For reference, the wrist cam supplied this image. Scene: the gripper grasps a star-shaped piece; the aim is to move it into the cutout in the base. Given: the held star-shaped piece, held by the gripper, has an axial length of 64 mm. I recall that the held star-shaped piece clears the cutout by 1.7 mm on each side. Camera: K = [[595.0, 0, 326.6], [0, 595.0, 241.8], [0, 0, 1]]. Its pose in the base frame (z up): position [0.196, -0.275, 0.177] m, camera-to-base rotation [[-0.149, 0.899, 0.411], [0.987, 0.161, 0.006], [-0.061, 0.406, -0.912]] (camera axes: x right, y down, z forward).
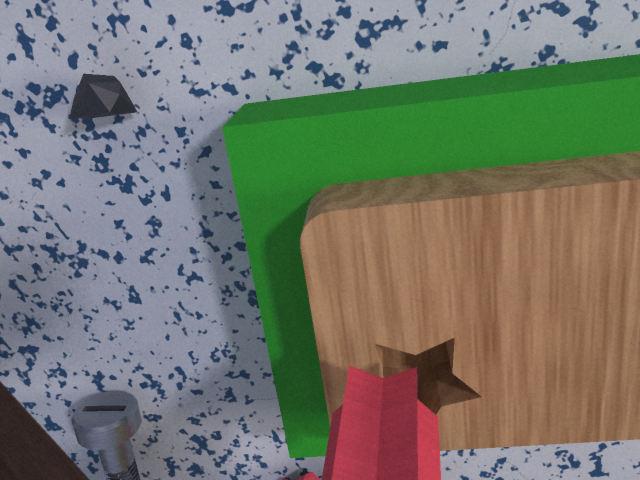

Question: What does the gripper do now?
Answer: Tilt the star-shaped piece's tail end 4° to the right and 3° nearer to the camera, pivoting on its leading end. Turn it 4° anticlockwise, as seen from its tail end. Move the star-shaped piece 8.7 mm to the right and 4.2 mm further from the camera. Then slide it straight in.

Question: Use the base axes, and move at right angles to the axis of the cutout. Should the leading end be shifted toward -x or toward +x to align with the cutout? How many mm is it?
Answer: 1.7 mm +x

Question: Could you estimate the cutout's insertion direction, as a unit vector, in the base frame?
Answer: [0.00, 0.00, -1.00]

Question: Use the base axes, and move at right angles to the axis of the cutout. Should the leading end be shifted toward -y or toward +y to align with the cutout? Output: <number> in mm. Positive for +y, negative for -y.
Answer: 9.5

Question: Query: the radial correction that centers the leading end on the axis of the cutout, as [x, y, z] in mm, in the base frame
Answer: [1.7, 9.5, 0.0]
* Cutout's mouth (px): [418, 384]
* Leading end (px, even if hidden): [384, 398]
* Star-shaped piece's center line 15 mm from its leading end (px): [381, 445]
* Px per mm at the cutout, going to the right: 3.9
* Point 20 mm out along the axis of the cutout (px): [425, 439]
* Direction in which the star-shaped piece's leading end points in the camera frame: [0.13, -0.46, 0.88]
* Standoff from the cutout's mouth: 10.0 mm
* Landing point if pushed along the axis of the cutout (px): [383, 373]
